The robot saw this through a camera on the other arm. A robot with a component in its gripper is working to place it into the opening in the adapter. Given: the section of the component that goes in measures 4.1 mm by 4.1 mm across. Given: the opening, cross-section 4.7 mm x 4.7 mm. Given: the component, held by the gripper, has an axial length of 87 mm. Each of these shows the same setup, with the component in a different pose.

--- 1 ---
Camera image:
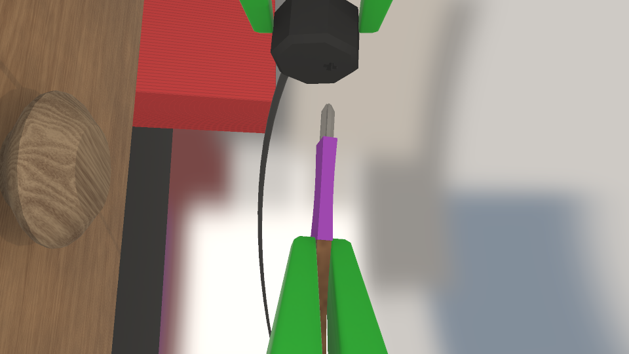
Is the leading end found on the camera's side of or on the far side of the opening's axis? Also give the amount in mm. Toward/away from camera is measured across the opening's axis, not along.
Camera's side, 0.2 mm

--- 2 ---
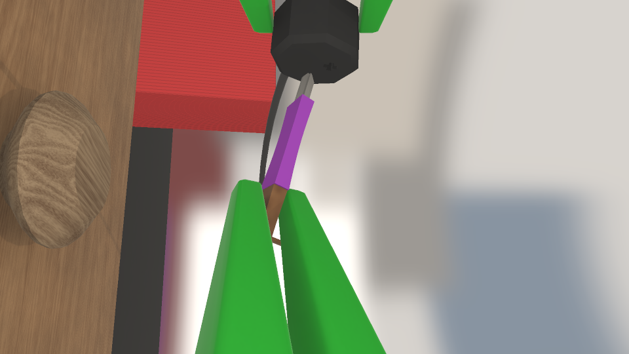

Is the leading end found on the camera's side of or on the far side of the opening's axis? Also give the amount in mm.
Far side, 0.4 mm

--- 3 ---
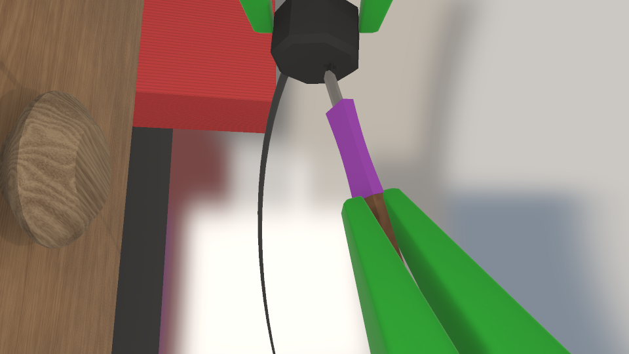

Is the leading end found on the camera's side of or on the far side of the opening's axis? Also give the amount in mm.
Camera's side, 1.6 mm

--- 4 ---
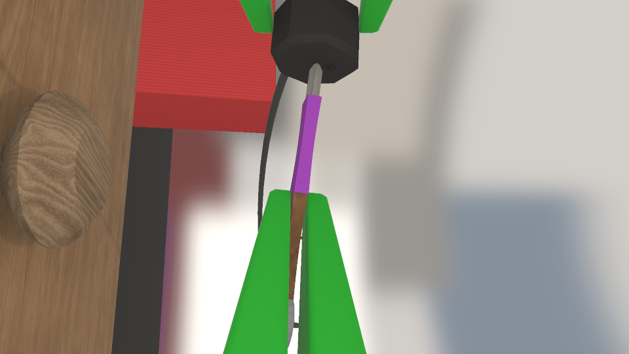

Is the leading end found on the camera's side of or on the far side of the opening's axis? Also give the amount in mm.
Camera's side, 1.3 mm

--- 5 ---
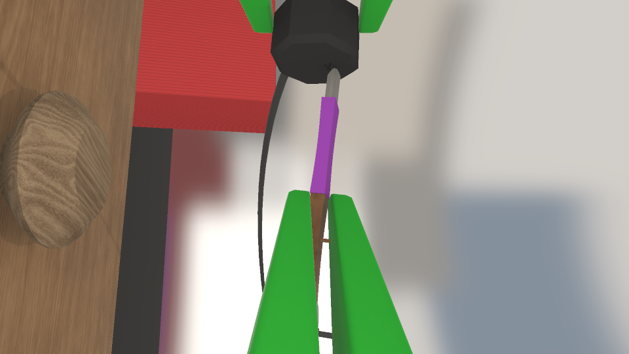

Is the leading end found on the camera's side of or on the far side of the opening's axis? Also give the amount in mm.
Far side, 0.4 mm

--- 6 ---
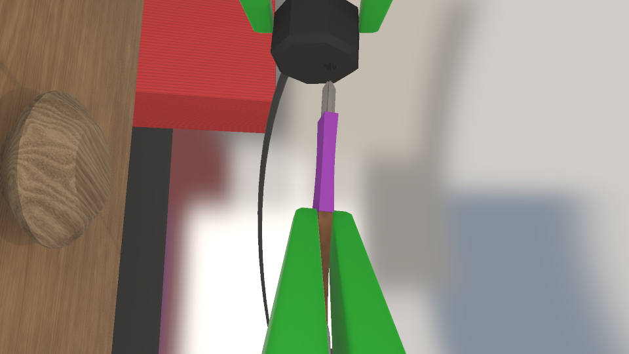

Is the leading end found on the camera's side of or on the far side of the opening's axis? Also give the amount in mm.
0.0 mm

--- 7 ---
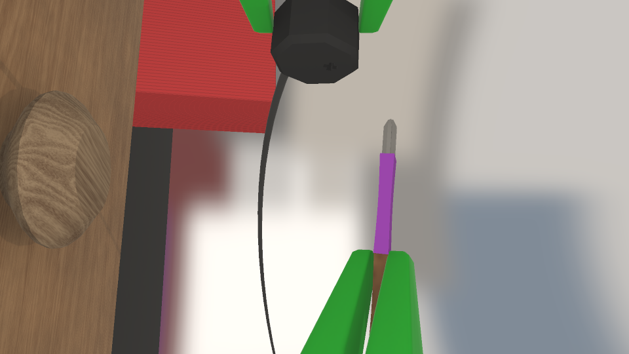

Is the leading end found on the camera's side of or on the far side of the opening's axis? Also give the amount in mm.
Far side, 5.6 mm
